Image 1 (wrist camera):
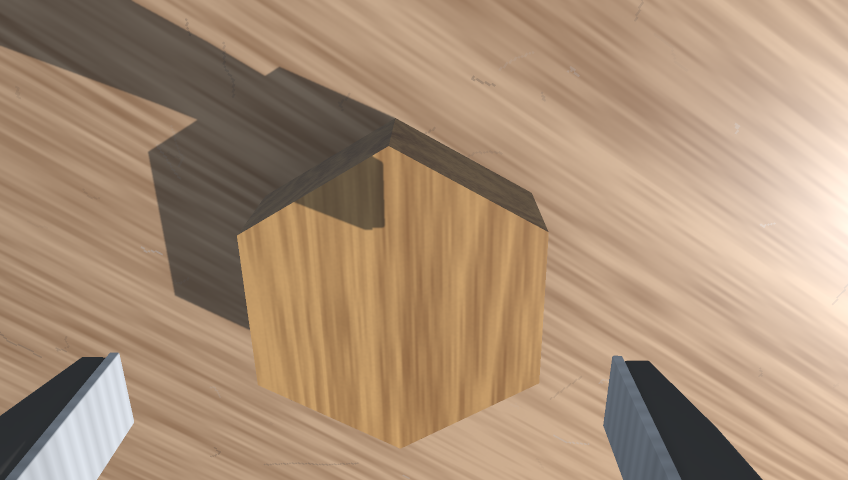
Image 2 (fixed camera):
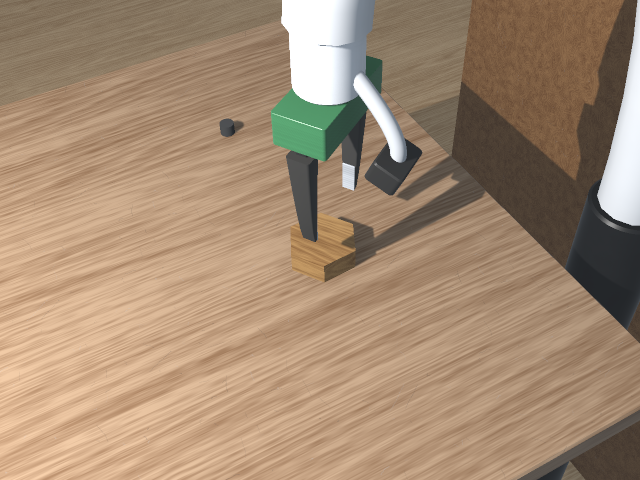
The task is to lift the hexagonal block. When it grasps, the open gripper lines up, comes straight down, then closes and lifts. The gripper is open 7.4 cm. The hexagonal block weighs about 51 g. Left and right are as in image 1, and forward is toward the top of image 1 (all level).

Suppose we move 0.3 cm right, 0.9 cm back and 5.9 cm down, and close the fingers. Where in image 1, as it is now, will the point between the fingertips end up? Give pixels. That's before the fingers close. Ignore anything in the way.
[401, 275]

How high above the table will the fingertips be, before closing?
0.5 cm

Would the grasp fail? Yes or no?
No
